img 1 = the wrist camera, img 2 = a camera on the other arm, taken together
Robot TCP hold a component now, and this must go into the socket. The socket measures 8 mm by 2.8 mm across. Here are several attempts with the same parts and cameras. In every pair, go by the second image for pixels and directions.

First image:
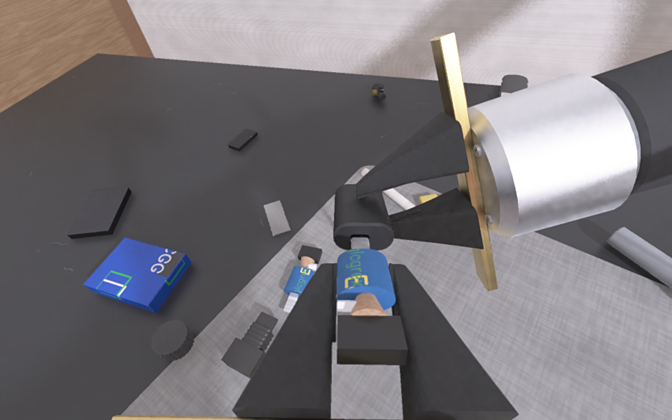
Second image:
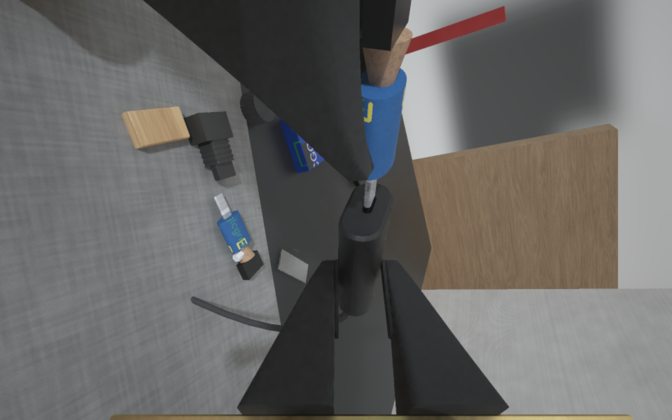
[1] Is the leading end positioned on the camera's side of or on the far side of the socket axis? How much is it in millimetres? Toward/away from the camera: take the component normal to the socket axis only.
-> 0.0 mm

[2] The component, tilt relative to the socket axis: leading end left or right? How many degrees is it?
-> 0°
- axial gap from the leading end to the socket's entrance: 1.5 mm

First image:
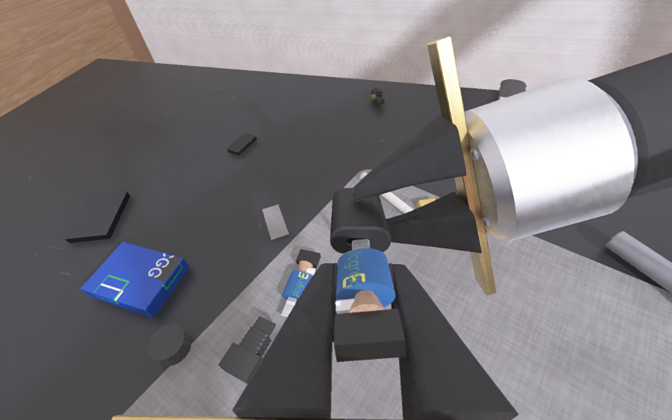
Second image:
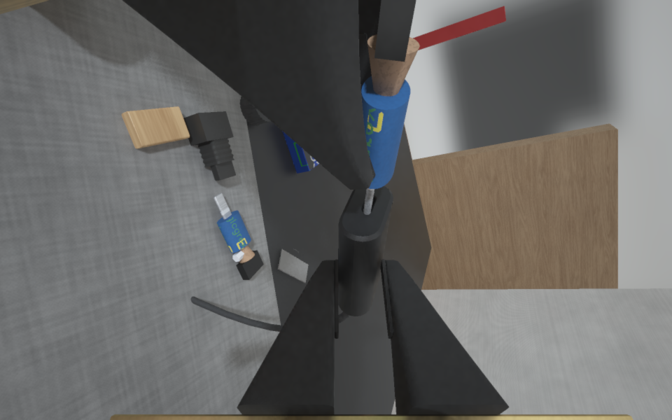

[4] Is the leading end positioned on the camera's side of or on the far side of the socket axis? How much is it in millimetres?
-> 1.6 mm to the camera's side

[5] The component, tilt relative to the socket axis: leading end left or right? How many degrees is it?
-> 2° left
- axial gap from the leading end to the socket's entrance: 0.2 mm
